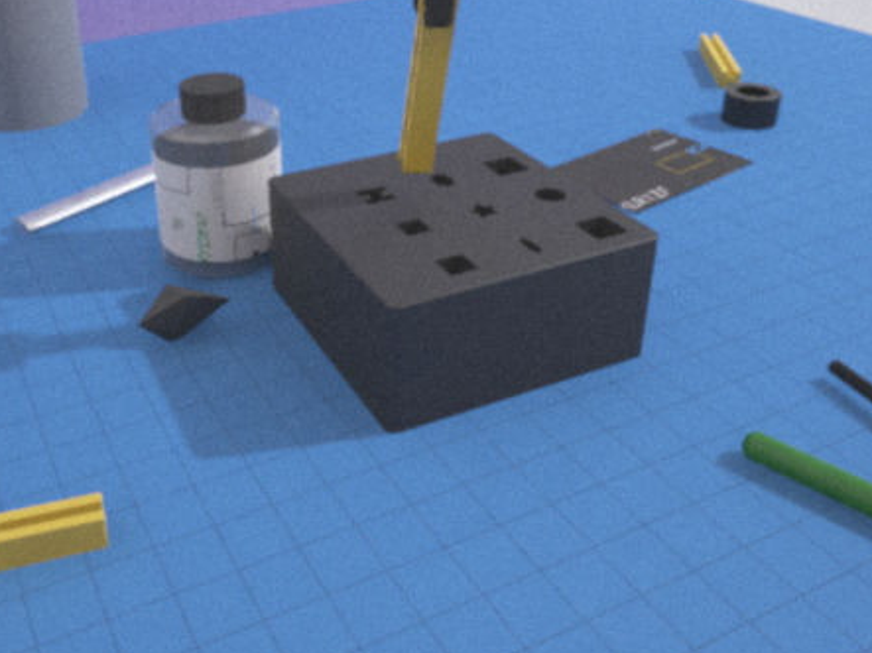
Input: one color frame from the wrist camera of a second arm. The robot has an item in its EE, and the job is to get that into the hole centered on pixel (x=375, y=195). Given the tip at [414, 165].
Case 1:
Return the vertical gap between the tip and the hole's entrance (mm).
9.8 mm
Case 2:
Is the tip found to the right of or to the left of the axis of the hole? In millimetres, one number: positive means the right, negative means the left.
13.3
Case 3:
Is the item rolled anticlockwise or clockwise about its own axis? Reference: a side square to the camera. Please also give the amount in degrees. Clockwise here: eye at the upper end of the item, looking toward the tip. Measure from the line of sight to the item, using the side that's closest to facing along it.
Can't tell exactly from this view: probably between 2 deg anticlockwise and 33 deg anticlockwise. A closer look or another angle would help.
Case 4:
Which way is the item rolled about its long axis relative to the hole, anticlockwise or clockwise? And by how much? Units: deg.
Hard to tell from this view: somewhere between 23 deg clockwise and 9 deg anticlockwise. I'd look again from closer, or from another side.
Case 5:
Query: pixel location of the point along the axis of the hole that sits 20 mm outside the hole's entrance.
[375, 142]
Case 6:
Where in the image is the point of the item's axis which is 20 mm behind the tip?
[422, 114]
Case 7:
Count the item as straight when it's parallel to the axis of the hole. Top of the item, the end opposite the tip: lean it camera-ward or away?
Away
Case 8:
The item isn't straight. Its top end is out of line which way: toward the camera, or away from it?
toward
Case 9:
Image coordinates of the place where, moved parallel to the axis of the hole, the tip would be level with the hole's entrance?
[413, 191]
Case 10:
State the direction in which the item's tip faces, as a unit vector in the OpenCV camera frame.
[-0.06, 0.85, 0.53]
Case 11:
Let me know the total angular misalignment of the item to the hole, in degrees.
8 deg
